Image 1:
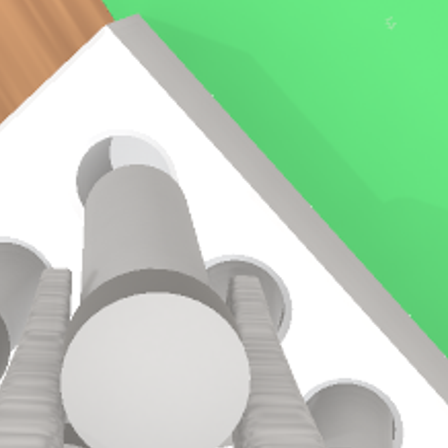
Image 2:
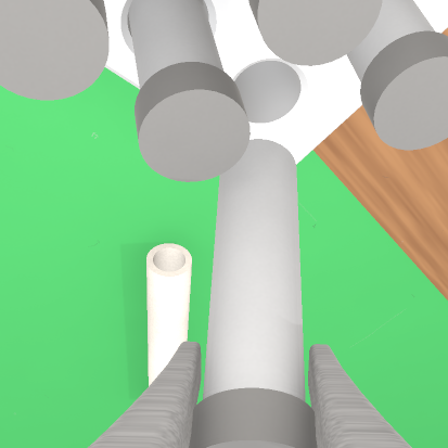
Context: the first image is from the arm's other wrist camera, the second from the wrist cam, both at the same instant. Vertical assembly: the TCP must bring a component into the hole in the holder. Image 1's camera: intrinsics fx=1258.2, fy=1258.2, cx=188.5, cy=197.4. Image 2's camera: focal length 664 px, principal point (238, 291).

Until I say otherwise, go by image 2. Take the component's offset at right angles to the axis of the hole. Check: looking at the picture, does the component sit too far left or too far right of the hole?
Too far left

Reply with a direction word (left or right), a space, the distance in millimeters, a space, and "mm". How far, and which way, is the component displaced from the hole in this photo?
left 7 mm

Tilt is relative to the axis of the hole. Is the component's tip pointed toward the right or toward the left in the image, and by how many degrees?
Toward the right, 11°

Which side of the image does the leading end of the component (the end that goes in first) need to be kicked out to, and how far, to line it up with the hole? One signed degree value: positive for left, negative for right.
11°

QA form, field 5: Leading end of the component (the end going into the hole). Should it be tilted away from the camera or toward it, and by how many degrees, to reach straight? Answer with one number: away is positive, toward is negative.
-4°

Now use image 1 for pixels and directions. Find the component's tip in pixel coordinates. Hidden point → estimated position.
(136, 213)

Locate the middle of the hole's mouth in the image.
(122, 185)

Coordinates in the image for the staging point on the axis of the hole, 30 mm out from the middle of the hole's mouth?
(88, 219)

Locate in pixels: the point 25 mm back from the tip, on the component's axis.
(141, 254)

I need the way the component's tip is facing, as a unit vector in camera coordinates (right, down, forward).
[-0.07, -0.24, 0.97]

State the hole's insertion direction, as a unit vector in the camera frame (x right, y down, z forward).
[0.14, -0.21, 0.97]

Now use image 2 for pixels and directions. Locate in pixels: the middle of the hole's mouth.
(267, 96)

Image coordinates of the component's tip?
(258, 167)

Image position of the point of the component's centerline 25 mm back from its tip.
(256, 243)

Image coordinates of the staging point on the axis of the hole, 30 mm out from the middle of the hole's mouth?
(293, 171)

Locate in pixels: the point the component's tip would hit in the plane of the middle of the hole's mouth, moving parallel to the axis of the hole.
(238, 102)

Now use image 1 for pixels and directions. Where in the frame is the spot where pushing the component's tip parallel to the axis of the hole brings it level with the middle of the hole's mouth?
(161, 184)

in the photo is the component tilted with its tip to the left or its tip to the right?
left

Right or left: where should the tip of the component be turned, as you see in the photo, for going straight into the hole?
right
